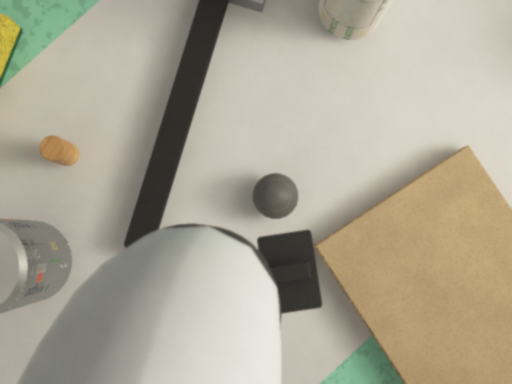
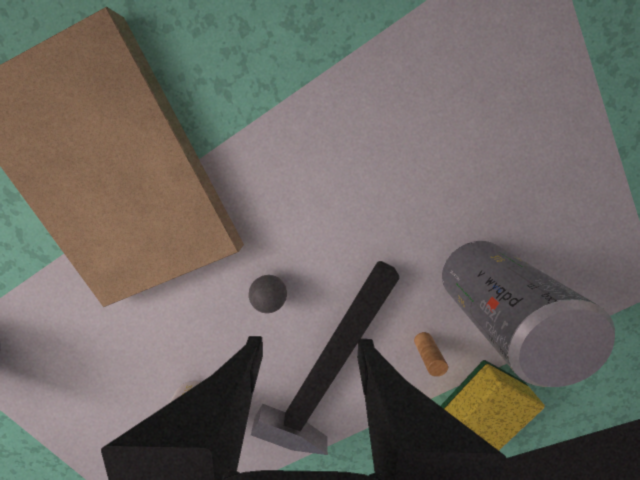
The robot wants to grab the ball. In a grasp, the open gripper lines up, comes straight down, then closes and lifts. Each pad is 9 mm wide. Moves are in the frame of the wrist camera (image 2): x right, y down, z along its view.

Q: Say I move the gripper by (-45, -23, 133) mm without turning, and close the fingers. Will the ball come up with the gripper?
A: No

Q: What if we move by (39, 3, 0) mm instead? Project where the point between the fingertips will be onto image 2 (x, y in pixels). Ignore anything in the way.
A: (392, 353)

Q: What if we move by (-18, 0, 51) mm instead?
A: (285, 319)
